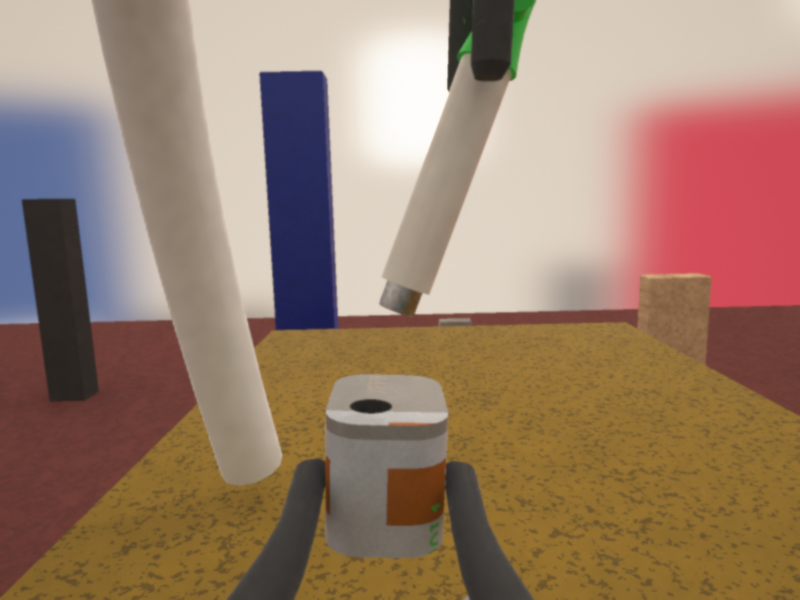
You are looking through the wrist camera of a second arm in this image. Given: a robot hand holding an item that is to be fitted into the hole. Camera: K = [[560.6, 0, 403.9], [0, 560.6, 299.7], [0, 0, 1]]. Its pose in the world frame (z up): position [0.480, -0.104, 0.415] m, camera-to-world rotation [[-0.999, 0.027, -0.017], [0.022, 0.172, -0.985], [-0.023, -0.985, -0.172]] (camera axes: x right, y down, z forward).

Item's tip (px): (396, 310)
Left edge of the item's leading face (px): (378, 304)
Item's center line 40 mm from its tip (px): (471, 107)
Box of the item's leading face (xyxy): [378, 303, 413, 317]
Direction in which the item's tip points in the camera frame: [-0.35, 0.93, 0.07]
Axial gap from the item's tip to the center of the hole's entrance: 19 mm
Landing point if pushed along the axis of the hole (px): (393, 405)
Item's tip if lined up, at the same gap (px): (372, 310)

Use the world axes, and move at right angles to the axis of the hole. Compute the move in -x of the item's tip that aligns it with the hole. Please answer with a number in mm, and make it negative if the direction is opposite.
-4

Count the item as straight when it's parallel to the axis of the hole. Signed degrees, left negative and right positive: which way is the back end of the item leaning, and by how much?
+19°

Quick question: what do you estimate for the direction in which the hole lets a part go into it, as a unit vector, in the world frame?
[0.05, 0.01, -1.00]

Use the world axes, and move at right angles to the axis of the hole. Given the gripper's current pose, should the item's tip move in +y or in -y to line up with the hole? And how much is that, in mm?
+y, 1 mm

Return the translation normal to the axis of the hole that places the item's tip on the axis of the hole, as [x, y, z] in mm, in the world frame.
[4.4, 0.6, 0.2]

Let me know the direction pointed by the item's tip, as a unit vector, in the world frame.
[0.37, 0.08, -0.93]
